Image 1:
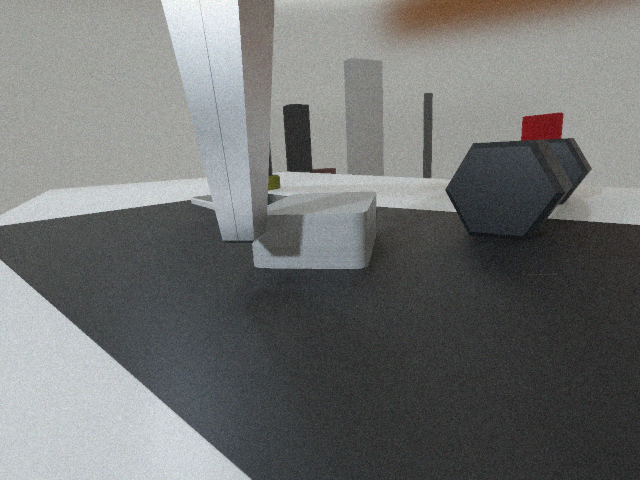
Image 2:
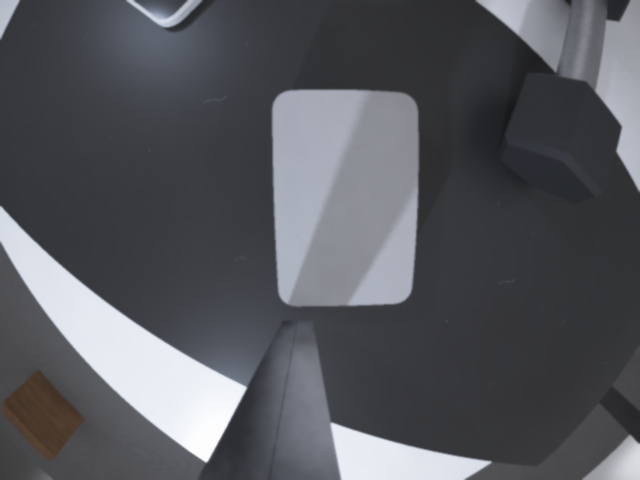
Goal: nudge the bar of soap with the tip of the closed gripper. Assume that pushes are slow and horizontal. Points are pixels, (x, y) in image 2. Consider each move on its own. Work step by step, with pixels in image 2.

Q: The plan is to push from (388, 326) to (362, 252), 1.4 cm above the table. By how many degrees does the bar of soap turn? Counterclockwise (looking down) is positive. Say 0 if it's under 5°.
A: Center of mass: (344, 198)
Looking along the push, its line passes 0.1 cm left of the center of mass.
That leaves almost no lever to turn it.
Answer: 0

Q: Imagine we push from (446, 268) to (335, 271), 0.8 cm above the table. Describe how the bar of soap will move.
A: Center of mass: (344, 198)
Looking along the push, its line passes 3.5 cm left of the center of mass.
Pushing on the left turns it clockwise.
Answer: It slides, and turns clockwise by about 35° (seen from above).

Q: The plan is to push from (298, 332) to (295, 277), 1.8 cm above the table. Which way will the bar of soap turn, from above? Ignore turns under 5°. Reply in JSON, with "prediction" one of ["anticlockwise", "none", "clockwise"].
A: Center of mass: (344, 198)
Looking along the push, its line passes 2.1 cm left of the center of mass.
Pushing on the left turns it clockwise.
Answer: {"prediction": "clockwise"}

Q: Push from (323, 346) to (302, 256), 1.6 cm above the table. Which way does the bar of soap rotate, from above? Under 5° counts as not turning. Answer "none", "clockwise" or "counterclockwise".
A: Center of mass: (344, 198)
Looking along the push, its line passes 2.3 cm left of the center of mass.
Pushing on the left turns it clockwise.
Answer: clockwise

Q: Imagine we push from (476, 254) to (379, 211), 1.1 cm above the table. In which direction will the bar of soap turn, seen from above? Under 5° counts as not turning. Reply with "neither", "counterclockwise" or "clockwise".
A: Center of mass: (344, 198)
The line of the push goes through the center of mass.
That leaves almost no lever to turn it.
Answer: neither

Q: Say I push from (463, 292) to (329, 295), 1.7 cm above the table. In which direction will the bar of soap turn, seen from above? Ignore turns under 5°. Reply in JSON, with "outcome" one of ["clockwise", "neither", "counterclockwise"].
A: Center of mass: (344, 198)
Looking along the push, its line passes 4.3 cm left of the center of mass.
Pushing on the left turns it clockwise.
Answer: {"outcome": "clockwise"}
